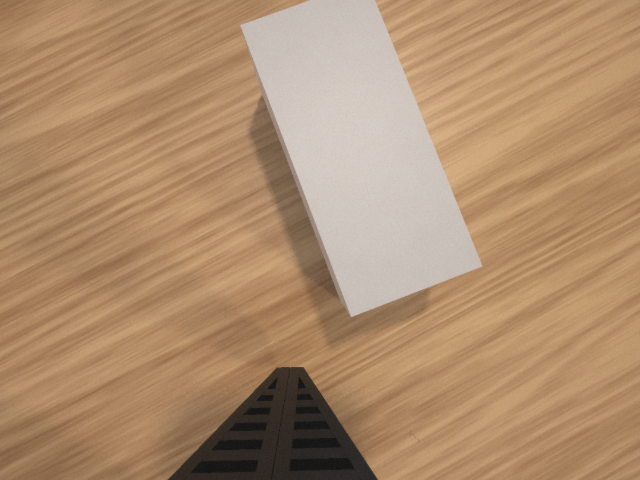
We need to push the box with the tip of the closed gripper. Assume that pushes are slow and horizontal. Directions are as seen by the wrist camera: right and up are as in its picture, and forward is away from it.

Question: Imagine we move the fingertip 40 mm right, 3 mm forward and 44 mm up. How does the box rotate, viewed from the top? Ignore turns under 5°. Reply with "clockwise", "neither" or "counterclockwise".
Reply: counterclockwise
